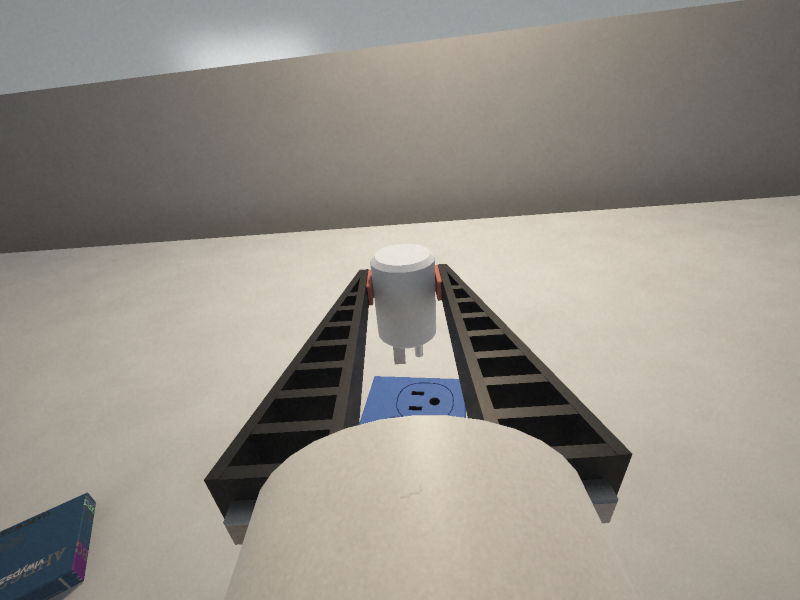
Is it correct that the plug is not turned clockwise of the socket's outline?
Yes

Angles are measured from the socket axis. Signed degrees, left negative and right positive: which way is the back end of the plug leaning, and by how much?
+2°

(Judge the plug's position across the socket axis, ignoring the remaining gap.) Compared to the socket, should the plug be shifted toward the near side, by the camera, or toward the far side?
Toward the near side, 2 mm.

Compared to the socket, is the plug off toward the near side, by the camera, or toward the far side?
Toward the far side, 2 mm.

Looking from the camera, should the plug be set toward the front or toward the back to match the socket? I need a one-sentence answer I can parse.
It should be set toward the front.

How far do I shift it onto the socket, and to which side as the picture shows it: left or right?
7 mm to the right
